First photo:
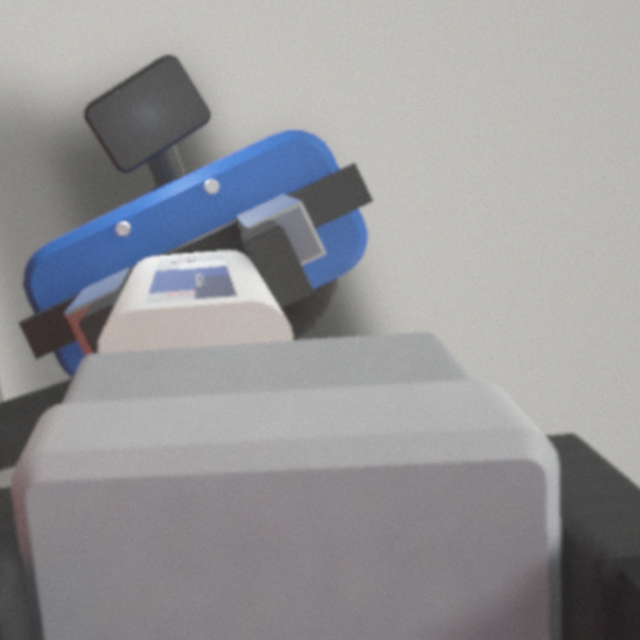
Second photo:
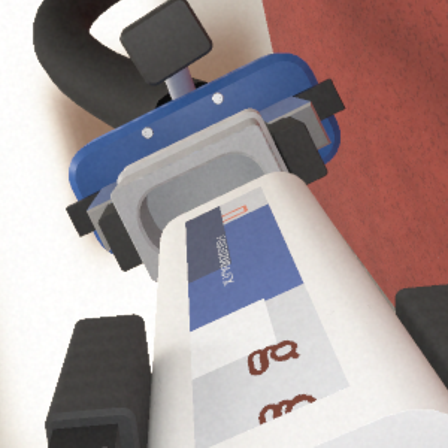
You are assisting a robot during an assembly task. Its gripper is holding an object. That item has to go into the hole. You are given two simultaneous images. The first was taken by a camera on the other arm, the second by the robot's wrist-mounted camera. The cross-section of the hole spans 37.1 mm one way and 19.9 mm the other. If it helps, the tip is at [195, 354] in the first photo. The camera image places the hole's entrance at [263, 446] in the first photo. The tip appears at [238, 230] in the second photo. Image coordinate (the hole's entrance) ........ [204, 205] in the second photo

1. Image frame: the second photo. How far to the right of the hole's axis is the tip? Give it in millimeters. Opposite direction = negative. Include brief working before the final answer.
Tip at [238, 230], hole at [204, 205]
Gap along the axis ≈ 33.0 mm
Pushed straight in, it lands at [236, 191]
Its miss has a component of 31.5 px to the right
Scale that way ≈ 3.67 px/mm
Offset = 31.5 / 3.67 = 8.6 mm
=> 8.6
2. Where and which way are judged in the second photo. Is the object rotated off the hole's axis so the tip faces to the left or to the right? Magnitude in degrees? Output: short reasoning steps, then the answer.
Tip at [238, 230]
50 mm back along its center line: [281, 390]
If it were straight, that would be at [245, 357]
The difference has a component of 38.6 px to the right
At about 7.95 px/mm, that's 38.6 / 7.95 = 4.9 mm
Its back end leans asin(4.9 / 50) = 6° that way, so its tip points to the left
=> 6 deg left
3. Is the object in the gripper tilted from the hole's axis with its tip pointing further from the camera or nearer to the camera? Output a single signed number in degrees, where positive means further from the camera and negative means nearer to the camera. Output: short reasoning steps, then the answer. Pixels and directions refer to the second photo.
Tip at [238, 230]
50 mm back along its center line: [281, 390]
If it were straight, that would be at [245, 357]
The difference has a component of 31.0 px further from the camera
At about 7.46 px/mm, that's 31.0 / 7.46 = 4.2 mm
Its back end leans asin(4.2 / 50) = 5° that way, so its tip points nearer to the camera
=> -5
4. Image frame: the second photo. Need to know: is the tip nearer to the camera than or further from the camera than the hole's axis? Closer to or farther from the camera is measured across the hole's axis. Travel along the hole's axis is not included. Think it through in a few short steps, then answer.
The second photo: tip at [238, 230], hole at [204, 205]
The first photo: tip at [195, 354], hole at [263, 446]
Let g be the gap along the axis, d the offset away from the second photo's camera, and s the offset to the right in the second photo
s ≈ 8.6 mm
In the second photo it looks 4.0 mm out along the axis: 0.28 g + 0.96 d - 0.09 s = 4.0
In the first photo it looks 16.5 mm out along the axis: 0.49 g - 0.78 d - 0.39 s = 16.5
Solving: g = 33.1 mm, d = -4.7 mm
=> nearer
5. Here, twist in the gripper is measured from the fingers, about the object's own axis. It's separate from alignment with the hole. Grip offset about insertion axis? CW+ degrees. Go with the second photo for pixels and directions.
-21°
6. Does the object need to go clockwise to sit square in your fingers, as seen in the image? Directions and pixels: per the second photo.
Yes
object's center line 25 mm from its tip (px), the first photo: [194, 322]
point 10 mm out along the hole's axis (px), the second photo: [202, 216]
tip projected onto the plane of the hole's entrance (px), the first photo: [190, 451]
